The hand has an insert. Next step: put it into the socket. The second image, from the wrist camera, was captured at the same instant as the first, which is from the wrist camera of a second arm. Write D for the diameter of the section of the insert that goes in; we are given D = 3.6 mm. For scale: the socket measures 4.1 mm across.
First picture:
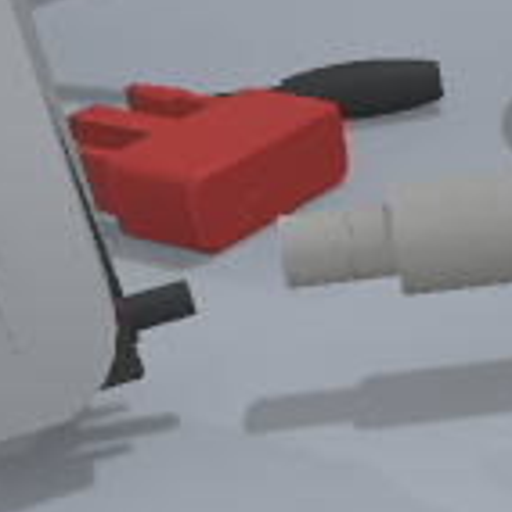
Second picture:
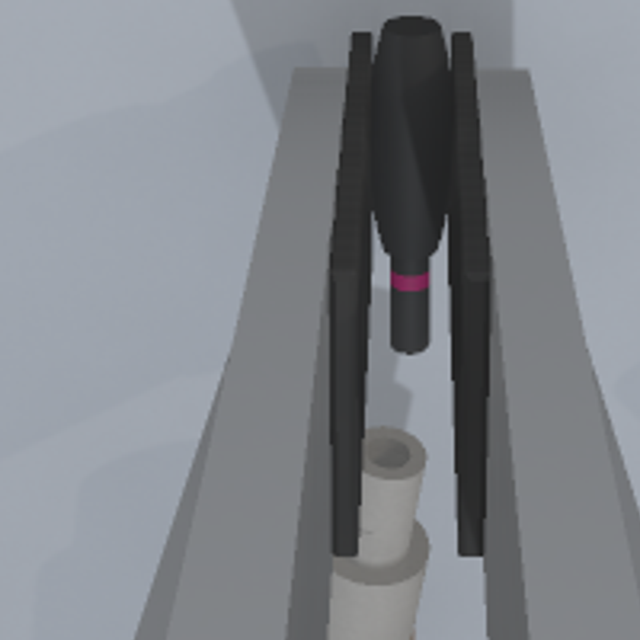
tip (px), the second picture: [409, 344]

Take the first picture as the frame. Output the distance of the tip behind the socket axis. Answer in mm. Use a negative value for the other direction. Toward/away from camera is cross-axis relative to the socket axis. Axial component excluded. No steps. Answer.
+1.9
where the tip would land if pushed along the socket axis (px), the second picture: [394, 426]
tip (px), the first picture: [191, 296]
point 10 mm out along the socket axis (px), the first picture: [179, 264]
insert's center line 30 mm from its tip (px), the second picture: [411, 34]
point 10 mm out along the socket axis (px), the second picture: [404, 367]
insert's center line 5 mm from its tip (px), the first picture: [140, 311]
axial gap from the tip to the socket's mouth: 9.6 mm

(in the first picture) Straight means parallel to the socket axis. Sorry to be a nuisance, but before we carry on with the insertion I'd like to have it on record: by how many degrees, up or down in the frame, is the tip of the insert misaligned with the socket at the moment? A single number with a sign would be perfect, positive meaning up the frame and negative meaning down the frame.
+9.7°

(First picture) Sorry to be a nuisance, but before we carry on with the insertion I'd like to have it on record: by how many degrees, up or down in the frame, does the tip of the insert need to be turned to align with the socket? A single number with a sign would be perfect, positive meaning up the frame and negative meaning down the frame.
-9.7°
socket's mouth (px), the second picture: [388, 452]
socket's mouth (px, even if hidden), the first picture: [283, 252]
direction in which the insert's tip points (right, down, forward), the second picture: [-0.01, 0.93, 0.37]
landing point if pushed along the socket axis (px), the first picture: [290, 285]

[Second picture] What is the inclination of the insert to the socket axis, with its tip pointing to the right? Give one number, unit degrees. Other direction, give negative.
+9.0

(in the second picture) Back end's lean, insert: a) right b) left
b
